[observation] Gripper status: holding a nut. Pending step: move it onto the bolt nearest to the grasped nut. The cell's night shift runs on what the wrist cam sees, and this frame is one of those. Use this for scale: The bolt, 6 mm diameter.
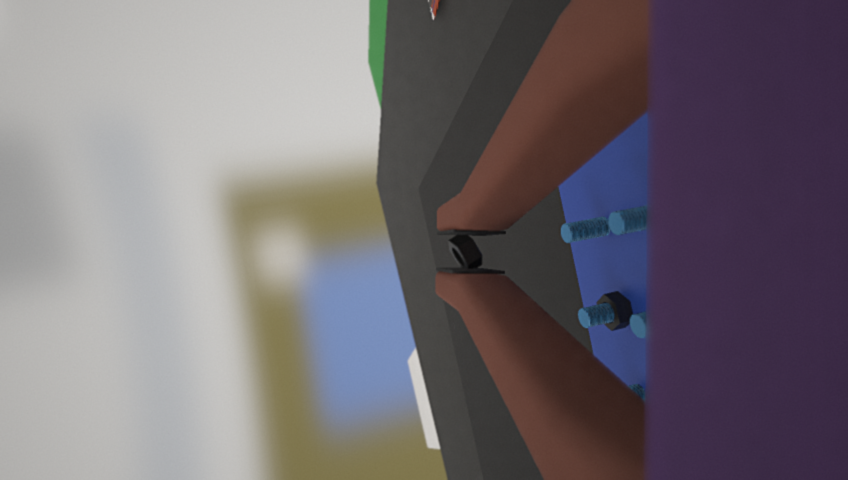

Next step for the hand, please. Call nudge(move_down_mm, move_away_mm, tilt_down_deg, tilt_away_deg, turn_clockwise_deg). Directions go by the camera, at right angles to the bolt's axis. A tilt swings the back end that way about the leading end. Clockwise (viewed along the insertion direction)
nudge(0.9, -1.8, -21, -1, 0)
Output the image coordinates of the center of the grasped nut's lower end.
[472, 247]
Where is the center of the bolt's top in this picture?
[565, 233]
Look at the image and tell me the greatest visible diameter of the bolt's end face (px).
19 px
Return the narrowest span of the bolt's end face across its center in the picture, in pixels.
10 px
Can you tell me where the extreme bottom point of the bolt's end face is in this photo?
[567, 243]
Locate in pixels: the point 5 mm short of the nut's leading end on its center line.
[458, 256]
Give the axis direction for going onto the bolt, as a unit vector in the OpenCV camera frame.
[0.96, -0.17, 0.21]
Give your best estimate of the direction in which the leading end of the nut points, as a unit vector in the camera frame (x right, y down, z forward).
[0.84, -0.51, 0.19]
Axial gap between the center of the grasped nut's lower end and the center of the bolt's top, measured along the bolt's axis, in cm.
2.83 cm
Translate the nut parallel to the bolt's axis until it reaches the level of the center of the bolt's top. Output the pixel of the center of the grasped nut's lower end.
[562, 230]
